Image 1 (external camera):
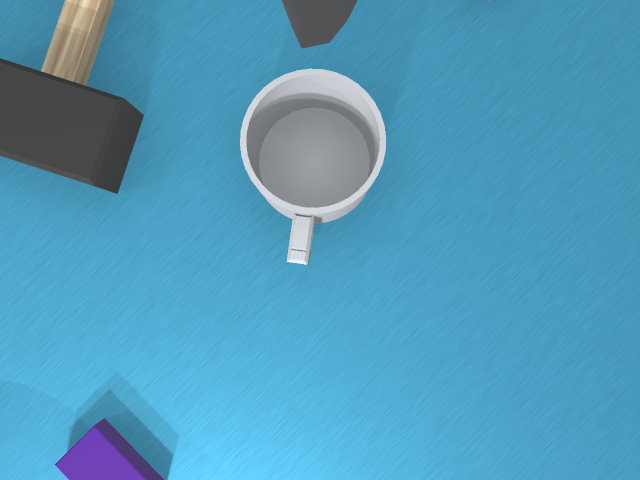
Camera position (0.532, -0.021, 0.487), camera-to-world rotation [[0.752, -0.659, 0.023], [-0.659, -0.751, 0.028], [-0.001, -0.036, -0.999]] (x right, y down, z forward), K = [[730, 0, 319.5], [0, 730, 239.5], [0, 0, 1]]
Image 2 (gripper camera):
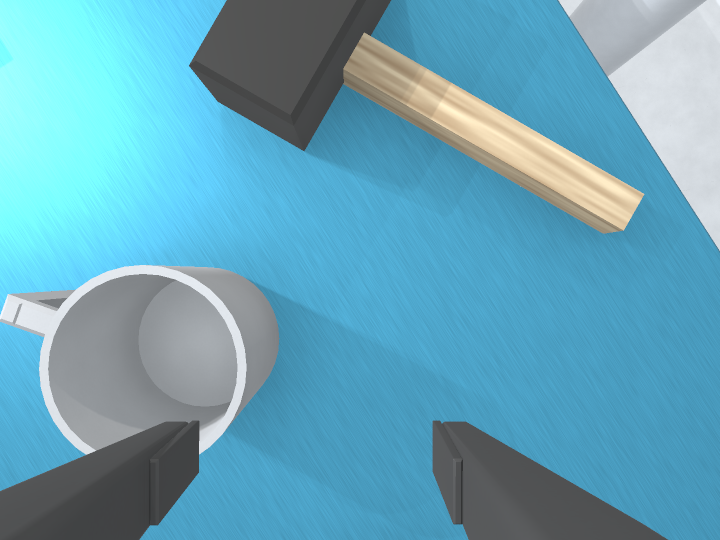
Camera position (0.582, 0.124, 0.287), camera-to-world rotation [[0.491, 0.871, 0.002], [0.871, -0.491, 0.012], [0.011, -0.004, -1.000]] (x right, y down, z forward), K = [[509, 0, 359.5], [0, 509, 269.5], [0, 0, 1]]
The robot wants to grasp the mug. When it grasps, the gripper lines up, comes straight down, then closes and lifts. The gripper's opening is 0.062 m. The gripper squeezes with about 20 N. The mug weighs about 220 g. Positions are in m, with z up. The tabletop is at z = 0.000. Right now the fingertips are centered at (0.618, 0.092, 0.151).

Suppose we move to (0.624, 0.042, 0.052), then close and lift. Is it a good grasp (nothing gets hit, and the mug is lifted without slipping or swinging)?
No.
